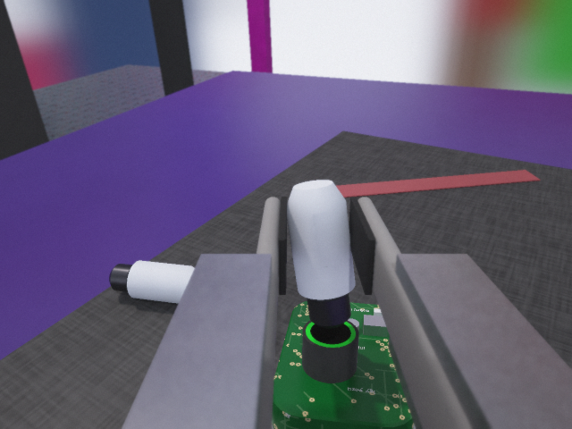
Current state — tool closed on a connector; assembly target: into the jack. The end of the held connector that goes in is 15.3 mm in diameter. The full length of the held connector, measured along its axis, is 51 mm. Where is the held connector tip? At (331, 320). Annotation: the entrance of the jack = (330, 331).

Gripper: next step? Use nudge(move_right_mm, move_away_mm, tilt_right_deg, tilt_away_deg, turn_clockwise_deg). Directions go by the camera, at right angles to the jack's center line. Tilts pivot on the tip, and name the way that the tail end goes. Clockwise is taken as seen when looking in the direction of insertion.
nudge(0.0, 4.3, 9, -4, 0)
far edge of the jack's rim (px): (331, 320)
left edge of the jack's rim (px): (310, 330)
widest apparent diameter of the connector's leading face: 29 px
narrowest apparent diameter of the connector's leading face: 15 px
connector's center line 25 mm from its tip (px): (322, 257)
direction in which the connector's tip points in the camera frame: [0.14, 0.95, 0.26]
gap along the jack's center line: 7.9 mm
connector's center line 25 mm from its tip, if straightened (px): (333, 259)
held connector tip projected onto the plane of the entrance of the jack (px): (330, 338)
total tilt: 9°
